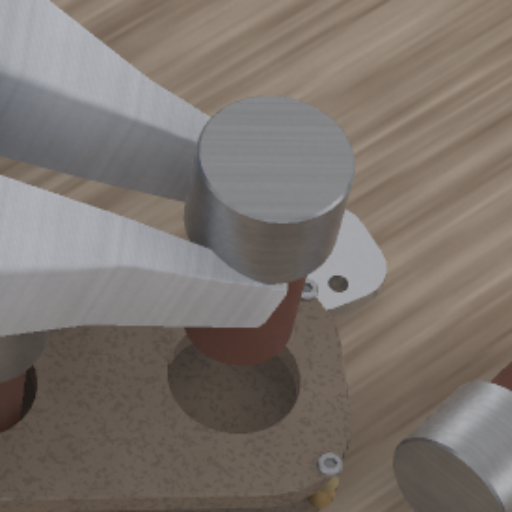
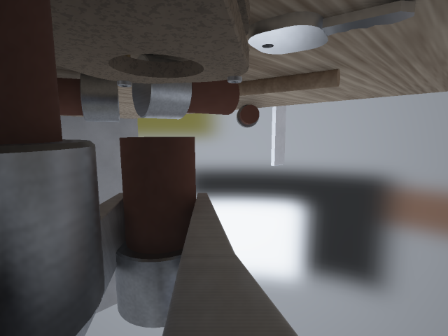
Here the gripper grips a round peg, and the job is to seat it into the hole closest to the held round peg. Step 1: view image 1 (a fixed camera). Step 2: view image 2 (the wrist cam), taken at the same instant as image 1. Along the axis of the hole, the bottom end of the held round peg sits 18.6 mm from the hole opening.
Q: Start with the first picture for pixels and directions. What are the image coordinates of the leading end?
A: (237,319)

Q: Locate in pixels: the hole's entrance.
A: (233,376)

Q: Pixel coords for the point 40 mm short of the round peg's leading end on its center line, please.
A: (270,182)

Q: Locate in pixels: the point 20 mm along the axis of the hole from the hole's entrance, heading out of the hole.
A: (249,315)

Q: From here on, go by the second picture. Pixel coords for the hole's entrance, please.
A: (158,68)

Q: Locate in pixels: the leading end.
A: (158,137)

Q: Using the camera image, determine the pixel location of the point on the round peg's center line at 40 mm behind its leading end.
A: (164,273)

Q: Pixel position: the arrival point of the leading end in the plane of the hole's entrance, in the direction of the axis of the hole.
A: (155,66)

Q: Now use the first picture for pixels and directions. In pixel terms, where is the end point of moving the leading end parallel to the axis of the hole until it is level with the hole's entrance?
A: (223,376)
